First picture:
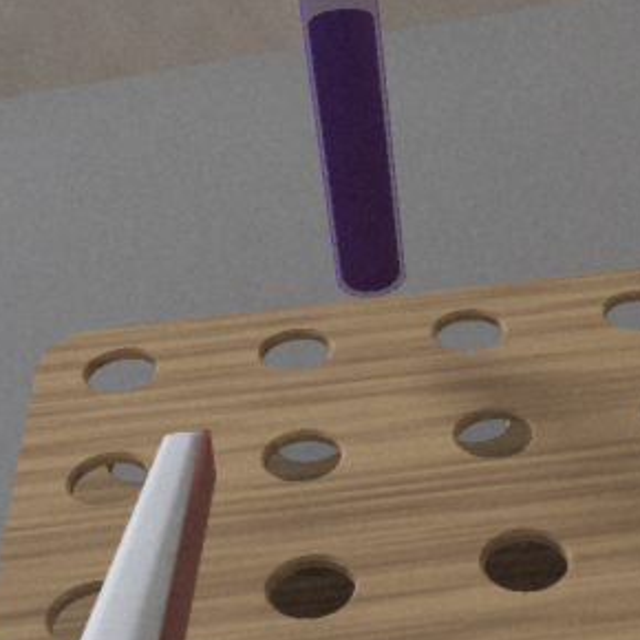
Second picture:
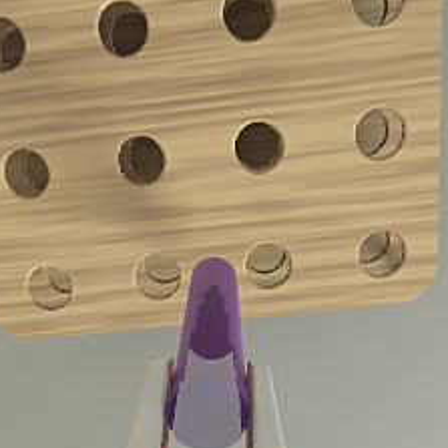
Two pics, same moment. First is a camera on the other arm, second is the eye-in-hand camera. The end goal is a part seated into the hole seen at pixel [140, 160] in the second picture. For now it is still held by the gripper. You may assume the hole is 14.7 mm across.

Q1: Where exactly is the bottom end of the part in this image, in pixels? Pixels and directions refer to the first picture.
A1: (371, 281)

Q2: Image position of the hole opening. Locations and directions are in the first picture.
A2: (494, 432)

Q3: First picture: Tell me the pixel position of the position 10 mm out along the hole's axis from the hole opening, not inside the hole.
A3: (492, 389)

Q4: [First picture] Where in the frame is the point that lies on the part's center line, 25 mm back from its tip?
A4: (358, 169)

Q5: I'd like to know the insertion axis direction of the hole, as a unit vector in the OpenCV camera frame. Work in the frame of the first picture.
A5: [0.06, 0.77, 0.63]

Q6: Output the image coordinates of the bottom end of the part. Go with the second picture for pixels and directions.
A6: (214, 279)

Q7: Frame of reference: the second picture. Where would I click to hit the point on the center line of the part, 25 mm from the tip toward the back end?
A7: (213, 301)

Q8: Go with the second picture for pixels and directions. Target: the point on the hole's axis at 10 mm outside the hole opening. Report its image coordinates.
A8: (136, 162)

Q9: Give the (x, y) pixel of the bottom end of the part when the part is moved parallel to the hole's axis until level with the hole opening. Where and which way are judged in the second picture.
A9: (215, 269)

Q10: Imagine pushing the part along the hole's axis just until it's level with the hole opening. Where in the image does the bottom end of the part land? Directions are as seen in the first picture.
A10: (377, 341)

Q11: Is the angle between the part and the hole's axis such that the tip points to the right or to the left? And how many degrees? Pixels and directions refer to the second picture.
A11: 1 degree left

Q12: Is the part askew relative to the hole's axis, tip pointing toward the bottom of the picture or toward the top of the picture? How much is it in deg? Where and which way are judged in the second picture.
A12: 1 degree up

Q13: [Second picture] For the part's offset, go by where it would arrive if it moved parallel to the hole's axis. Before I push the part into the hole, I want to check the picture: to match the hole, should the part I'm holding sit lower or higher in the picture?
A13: higher

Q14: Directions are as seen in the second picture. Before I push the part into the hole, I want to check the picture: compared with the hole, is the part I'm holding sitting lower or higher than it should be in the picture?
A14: lower
